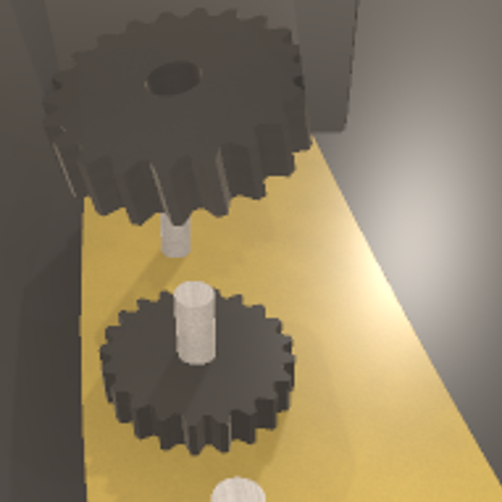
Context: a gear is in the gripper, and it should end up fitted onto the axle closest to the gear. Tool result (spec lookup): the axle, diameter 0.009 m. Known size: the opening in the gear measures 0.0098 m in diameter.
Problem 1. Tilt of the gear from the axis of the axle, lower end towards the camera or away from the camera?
Away

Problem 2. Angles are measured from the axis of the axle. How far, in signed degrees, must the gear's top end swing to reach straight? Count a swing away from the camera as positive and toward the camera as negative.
+11°

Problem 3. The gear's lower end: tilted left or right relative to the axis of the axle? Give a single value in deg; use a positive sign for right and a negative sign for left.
11

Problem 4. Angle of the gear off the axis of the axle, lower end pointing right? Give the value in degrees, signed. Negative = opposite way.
11

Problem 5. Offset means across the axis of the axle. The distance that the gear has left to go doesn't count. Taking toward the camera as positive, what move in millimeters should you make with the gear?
-10.4 mm

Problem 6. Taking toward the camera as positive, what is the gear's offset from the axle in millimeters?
10.4 mm

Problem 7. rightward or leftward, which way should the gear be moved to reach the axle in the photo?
rightward

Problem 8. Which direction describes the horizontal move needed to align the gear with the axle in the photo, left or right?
Right

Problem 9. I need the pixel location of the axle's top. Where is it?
(194, 293)

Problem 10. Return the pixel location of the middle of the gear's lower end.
(185, 129)

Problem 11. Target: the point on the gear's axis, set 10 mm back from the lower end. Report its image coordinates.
(174, 82)

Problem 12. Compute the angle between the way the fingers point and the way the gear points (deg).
3 deg

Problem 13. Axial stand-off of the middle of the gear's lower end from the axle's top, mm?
46.2 mm

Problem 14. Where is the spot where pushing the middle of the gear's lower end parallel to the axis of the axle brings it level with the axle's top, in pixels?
(190, 325)

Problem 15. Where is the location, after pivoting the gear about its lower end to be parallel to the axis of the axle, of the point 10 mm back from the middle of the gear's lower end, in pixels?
(185, 76)
